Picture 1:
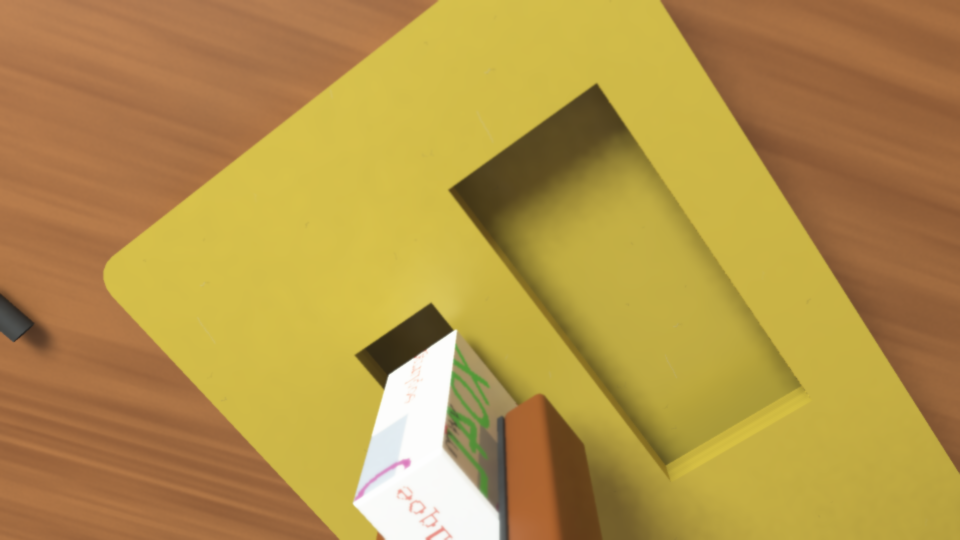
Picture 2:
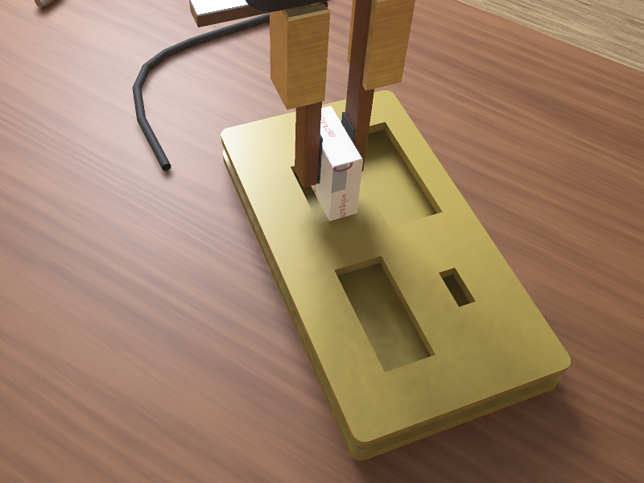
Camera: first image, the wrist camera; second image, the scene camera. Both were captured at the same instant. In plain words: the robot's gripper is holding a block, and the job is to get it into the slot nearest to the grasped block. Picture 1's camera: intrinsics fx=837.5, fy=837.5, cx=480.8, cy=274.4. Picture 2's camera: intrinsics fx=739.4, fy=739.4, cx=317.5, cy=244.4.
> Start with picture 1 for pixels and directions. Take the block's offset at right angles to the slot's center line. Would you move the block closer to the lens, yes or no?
Yes

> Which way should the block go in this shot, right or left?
It should go left.

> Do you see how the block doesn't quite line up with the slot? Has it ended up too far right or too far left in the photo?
It's ended up too far right.

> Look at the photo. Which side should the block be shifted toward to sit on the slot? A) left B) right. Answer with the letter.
A
